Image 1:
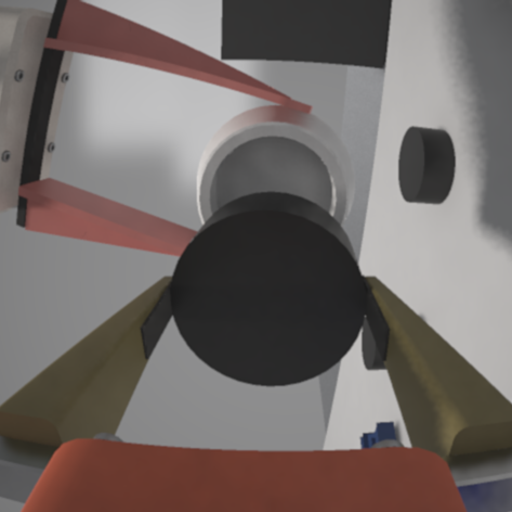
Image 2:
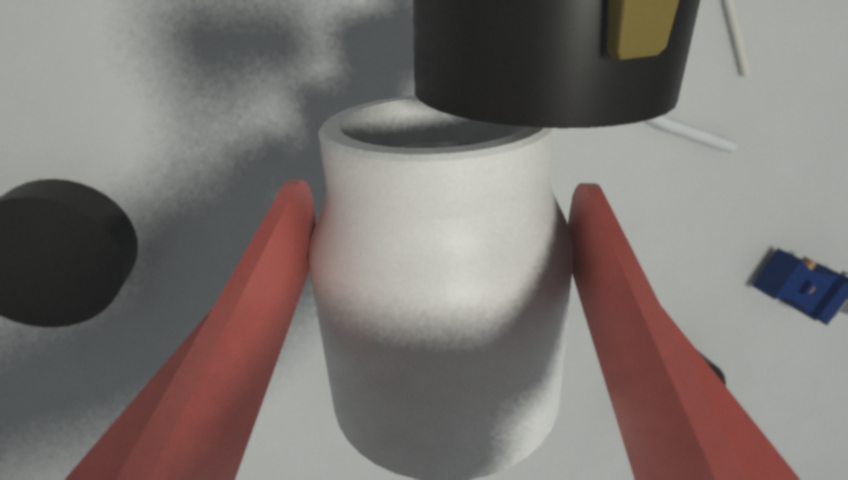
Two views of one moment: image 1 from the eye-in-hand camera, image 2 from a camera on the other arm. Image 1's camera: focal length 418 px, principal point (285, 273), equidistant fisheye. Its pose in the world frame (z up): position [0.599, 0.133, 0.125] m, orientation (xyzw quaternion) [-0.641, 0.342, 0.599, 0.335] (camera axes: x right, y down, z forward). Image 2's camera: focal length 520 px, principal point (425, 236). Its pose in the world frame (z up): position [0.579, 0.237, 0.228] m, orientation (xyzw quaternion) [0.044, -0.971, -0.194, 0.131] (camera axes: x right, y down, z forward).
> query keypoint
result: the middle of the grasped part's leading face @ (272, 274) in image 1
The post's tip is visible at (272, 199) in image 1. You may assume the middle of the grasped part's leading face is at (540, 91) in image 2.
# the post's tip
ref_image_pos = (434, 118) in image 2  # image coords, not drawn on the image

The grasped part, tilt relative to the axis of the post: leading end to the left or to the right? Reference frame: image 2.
left
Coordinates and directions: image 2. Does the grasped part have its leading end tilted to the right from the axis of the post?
no
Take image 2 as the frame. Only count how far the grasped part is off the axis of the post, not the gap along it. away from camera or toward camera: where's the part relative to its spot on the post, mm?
away from camera, 8.9 mm
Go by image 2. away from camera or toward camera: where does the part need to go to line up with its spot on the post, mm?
toward camera, 8.9 mm
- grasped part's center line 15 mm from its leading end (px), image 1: (268, 295)
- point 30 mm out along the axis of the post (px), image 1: (267, 223)
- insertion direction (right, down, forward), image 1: [0.01, -0.36, 0.93]
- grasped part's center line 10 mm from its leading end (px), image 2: (544, 42)
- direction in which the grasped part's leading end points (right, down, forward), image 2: [0.01, 0.88, 0.48]
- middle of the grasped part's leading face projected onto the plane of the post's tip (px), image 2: (539, 105)
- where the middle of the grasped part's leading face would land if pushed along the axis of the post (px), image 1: (272, 271)
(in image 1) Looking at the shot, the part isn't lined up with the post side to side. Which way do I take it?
Left
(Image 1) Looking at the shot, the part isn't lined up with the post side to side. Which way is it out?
Right
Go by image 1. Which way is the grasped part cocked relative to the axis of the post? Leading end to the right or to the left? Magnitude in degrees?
1° right
